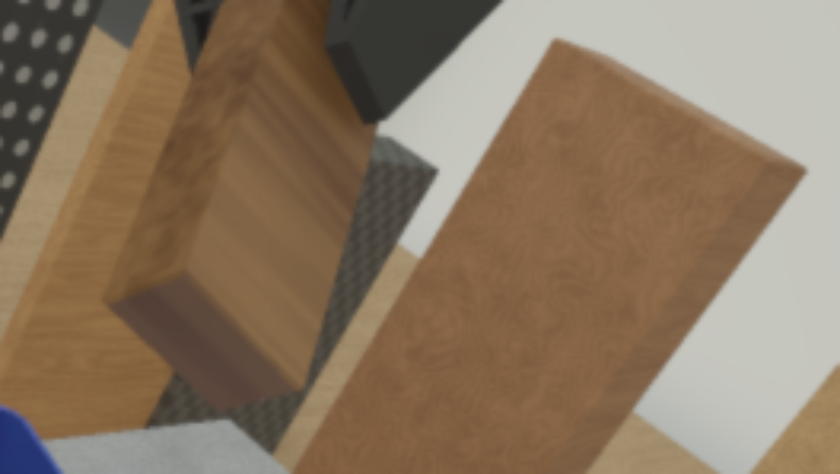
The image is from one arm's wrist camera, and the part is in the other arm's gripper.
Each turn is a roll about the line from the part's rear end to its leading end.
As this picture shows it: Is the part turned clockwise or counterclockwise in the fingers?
Counterclockwise
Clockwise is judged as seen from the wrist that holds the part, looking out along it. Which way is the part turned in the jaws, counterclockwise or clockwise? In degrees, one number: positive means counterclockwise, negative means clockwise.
-12
